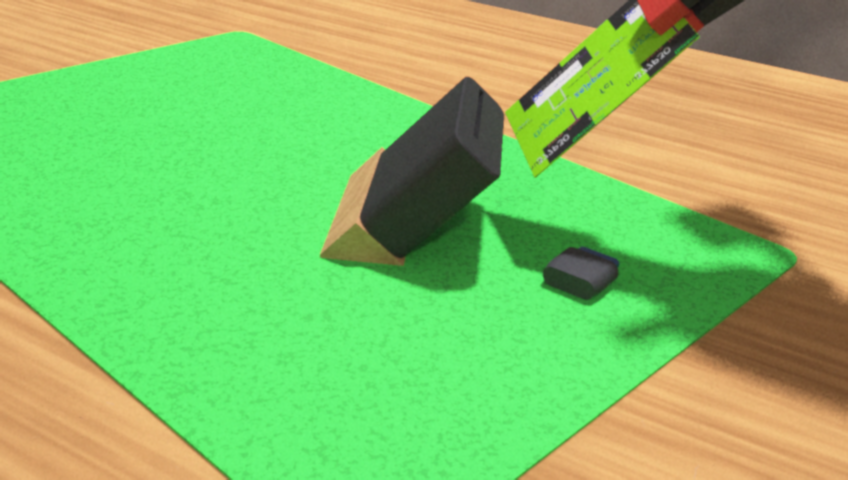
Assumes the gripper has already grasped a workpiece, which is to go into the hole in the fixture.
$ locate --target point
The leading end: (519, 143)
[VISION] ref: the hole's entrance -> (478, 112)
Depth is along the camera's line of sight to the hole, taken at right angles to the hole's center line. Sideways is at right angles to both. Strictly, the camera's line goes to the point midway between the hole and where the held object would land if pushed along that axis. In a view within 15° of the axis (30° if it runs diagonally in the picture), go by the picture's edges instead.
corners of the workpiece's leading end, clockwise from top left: (505, 113), (506, 114), (534, 176), (533, 175)
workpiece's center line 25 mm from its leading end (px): (561, 105)
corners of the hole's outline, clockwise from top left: (479, 88), (483, 92), (478, 140), (473, 135)
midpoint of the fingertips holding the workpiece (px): (655, 25)
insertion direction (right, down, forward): [-0.70, 0.59, 0.40]
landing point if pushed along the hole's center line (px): (514, 147)
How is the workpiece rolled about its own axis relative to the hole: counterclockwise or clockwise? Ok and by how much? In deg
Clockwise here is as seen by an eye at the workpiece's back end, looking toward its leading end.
17.2° counterclockwise
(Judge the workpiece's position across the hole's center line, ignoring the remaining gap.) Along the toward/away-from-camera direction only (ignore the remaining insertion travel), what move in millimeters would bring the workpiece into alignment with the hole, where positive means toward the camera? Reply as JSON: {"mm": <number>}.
{"mm": 6.3}
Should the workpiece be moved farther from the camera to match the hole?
No
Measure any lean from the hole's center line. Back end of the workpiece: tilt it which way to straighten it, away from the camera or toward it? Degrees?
Toward the camera, 4.0°
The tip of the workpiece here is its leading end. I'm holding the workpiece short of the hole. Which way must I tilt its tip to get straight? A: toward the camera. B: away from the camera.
B
